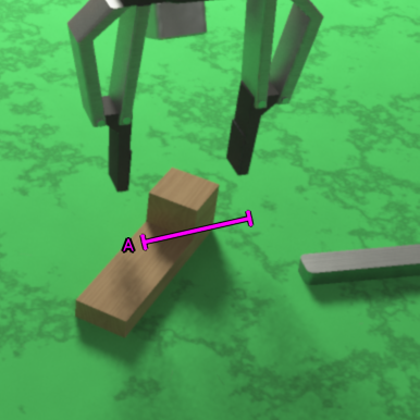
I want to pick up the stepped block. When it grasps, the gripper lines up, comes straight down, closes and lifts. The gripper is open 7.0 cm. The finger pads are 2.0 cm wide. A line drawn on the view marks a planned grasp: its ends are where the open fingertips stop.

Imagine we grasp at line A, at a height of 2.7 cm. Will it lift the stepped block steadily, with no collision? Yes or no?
No
